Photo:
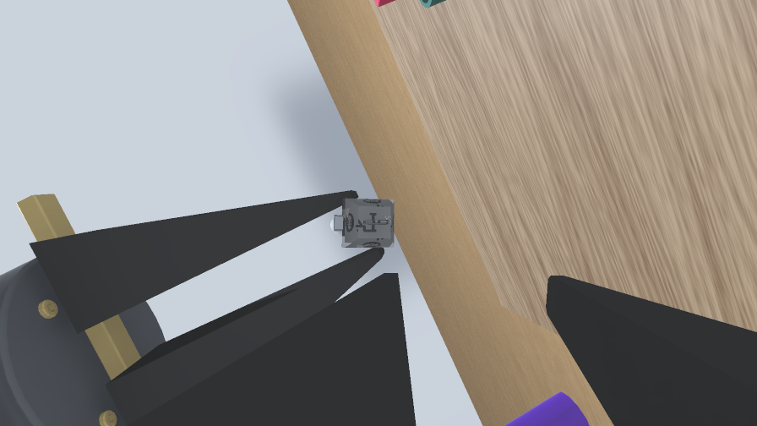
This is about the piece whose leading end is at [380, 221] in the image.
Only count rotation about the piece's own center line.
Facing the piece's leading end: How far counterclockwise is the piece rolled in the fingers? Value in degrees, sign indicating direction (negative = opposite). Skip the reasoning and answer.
-27.0
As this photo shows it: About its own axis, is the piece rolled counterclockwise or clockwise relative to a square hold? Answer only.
clockwise
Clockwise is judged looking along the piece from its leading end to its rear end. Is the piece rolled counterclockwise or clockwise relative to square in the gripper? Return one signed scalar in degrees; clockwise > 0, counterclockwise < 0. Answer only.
27.0
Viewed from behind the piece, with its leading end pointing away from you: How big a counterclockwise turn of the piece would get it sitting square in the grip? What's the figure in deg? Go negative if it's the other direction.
-27.0
